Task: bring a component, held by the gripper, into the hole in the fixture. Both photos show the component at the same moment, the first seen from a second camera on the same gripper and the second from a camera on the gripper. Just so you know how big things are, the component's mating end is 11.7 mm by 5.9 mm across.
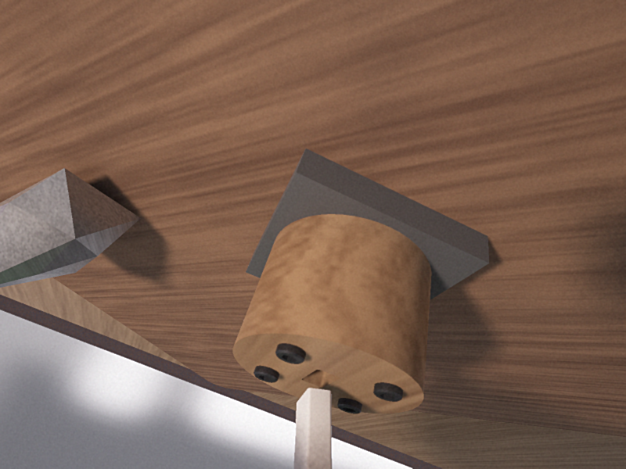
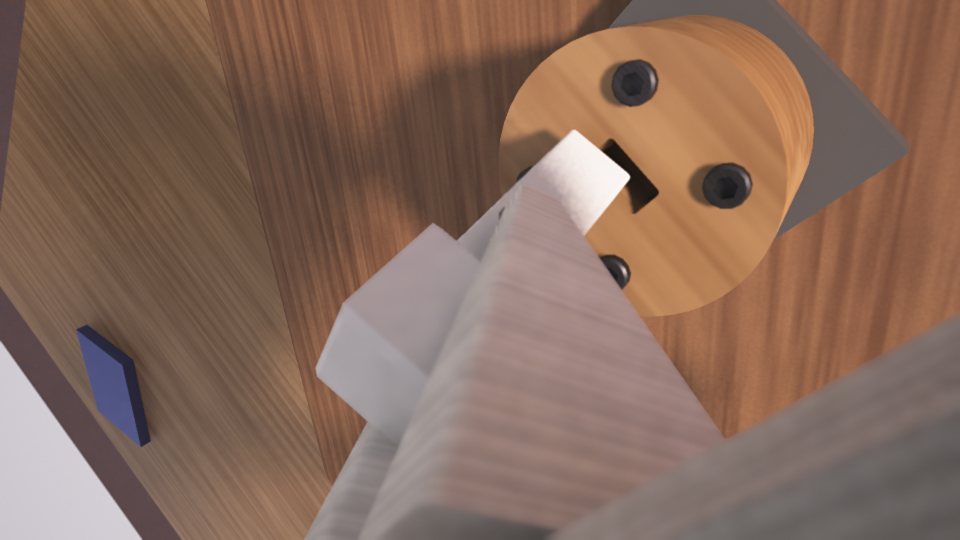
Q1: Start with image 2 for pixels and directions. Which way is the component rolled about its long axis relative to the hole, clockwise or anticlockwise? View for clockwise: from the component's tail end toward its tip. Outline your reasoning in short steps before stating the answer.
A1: Across its tip, its midline runs from (563, 140) to (620, 188)
Matched to the hole, that would run from (565, 138) to (618, 190)
So it's rolled about 5° anticlockwise
Answer: anticlockwise

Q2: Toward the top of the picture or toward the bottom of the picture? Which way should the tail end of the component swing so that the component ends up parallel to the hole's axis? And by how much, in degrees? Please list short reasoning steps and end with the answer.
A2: Tip at (591, 164)
50 mm back along its center line: (394, 382)
If it were straight, that would be at (381, 293)
The difference has a component of 97.4 px toward the bottom of the picture
At about 8.49 px/mm, that's 97.4 / 8.49 = 11.5 mm
Its tail end leans asin(11.5 / 50) = 13° that way, so its tip points toward the top of the picture
Answer: 13 degrees up

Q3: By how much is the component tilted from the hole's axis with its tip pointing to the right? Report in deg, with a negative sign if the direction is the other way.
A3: +1

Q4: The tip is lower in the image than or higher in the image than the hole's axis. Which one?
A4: higher
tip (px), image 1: (313, 397)
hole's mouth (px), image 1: (319, 378)
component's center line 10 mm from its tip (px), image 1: (312, 441)
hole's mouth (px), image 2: (622, 176)
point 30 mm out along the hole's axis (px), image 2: (535, 239)
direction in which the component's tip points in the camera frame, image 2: [0.53, -0.57, 0.63]
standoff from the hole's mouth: 3.5 mm
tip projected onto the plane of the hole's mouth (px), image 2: (600, 159)
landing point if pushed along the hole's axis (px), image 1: (316, 383)
